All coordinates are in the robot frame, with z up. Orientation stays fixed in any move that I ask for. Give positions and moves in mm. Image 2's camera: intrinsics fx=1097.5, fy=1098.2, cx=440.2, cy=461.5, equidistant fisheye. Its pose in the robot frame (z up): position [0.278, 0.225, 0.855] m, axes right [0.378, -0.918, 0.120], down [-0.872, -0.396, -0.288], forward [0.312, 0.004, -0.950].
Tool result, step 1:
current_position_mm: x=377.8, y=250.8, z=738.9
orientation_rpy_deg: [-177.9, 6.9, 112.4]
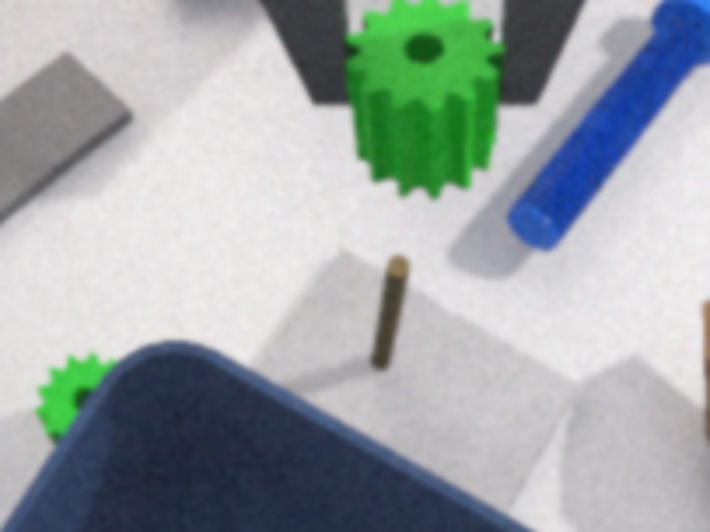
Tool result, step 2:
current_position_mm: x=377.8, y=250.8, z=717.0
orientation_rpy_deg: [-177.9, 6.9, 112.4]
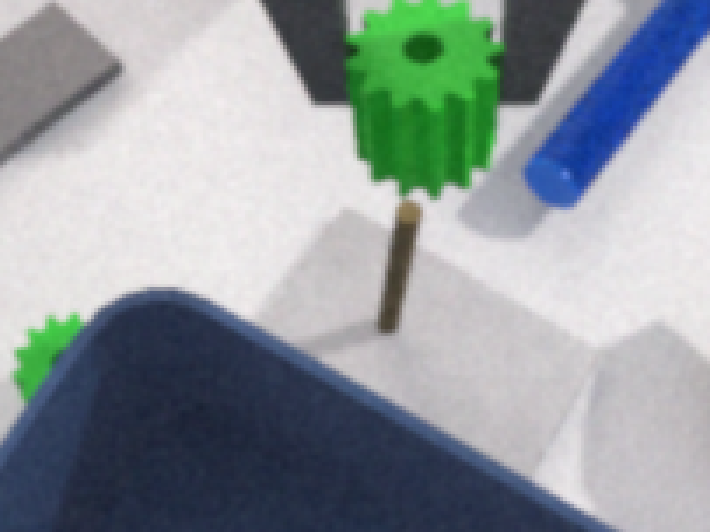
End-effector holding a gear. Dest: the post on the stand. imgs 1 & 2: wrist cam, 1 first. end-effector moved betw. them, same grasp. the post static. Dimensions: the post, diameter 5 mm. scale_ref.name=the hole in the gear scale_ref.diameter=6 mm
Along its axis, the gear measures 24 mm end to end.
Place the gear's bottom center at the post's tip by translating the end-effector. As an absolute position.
x=377.7, y=251.3, z=694.0
